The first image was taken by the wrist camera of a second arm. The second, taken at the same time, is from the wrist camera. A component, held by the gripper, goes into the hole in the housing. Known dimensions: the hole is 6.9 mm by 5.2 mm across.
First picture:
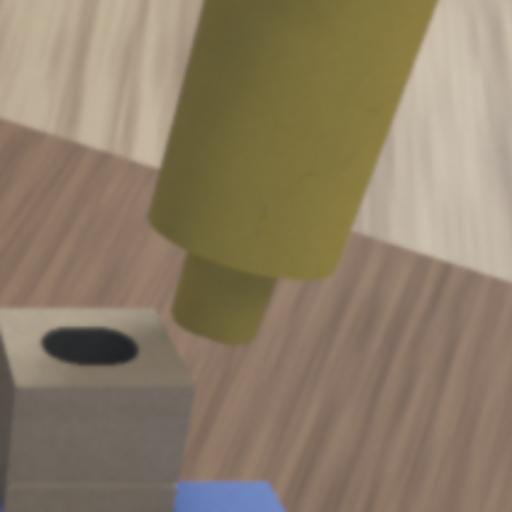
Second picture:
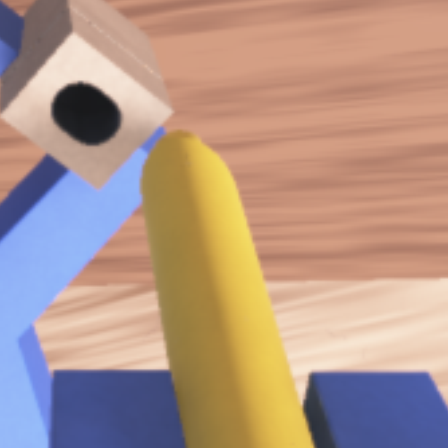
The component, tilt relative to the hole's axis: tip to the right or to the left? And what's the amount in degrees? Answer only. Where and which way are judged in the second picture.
right, 2 deg
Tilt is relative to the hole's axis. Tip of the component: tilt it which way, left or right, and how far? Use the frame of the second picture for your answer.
2° to the left
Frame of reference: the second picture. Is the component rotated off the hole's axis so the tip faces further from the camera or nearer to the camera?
nearer
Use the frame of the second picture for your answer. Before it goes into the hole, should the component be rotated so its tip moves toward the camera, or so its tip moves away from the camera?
It should be rotated so its tip moves away from the camera.
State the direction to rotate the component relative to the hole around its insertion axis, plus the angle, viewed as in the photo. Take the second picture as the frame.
counterclockwise, 30°
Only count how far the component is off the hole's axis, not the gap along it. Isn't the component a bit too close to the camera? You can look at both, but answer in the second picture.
No
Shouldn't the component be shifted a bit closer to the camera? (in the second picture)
Yes
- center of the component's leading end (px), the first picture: [213, 323]
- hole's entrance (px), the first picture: [89, 345]
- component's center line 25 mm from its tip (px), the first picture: [313, 7]
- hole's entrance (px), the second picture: [86, 113]
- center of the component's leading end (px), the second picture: [180, 157]
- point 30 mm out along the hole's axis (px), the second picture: [109, 264]
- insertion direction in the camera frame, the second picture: [0.06, -0.39, 0.92]
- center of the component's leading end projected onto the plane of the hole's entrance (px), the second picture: [179, 155]
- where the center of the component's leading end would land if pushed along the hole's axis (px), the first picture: [212, 328]
